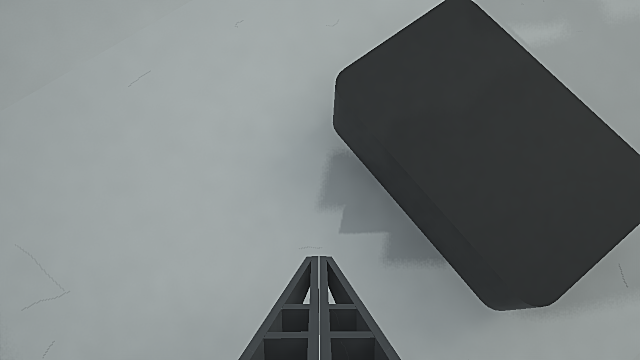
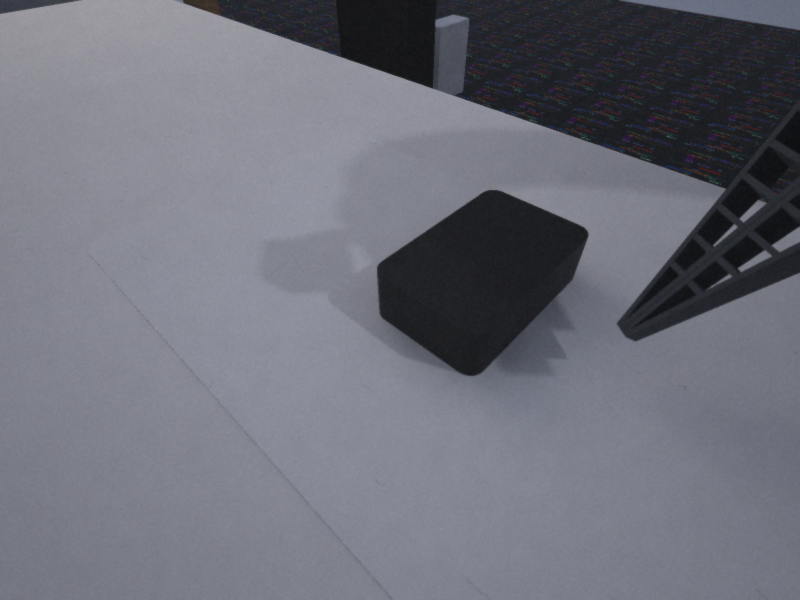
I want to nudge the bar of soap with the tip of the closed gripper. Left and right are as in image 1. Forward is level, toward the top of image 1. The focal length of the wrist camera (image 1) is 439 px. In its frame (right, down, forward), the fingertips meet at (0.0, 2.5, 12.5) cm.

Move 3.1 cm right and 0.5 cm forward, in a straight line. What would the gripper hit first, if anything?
Nothing

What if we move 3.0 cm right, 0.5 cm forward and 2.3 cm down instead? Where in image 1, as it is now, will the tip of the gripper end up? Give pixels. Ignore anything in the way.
(408, 261)
